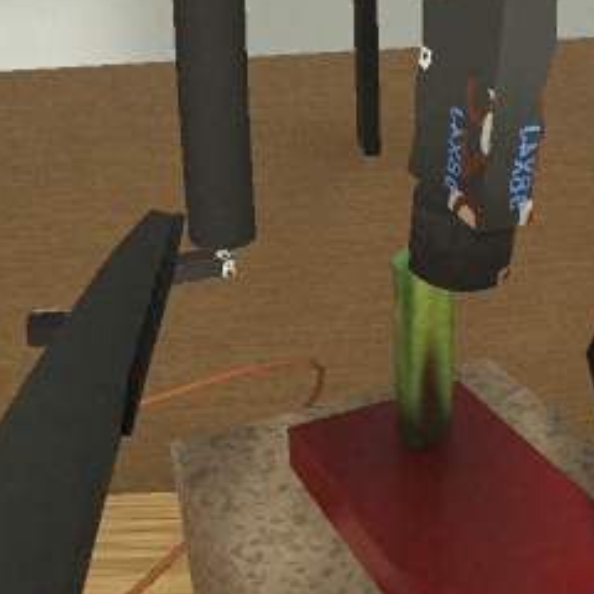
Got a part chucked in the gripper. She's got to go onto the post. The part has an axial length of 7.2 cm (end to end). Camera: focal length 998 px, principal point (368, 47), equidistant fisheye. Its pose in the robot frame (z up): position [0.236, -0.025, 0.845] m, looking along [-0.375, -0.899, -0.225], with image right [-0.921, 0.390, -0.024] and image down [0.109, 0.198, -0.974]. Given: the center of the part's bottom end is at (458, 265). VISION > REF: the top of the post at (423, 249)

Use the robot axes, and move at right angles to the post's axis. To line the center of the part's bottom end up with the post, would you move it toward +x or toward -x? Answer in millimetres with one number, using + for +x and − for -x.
1.1
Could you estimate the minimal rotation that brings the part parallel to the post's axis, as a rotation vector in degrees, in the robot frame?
[7, 3, 0]
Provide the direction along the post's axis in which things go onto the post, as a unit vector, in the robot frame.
[0.00, 0.00, -1.00]
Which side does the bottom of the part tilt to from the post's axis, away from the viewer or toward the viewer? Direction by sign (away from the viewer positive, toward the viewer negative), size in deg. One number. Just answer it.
5
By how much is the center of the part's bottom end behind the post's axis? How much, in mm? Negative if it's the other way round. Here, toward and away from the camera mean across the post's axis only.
-8.5
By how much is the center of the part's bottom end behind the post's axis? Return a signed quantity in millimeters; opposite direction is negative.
-8.5
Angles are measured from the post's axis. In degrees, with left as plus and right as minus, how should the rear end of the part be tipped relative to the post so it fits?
+5°
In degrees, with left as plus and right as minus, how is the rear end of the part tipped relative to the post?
-5°
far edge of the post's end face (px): (423, 241)
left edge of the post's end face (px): (404, 249)
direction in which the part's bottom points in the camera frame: [-0.07, 0.95, 0.31]
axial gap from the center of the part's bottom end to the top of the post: 1.1 mm
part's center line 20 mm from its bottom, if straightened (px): (459, 140)
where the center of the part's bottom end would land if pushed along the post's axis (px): (458, 272)
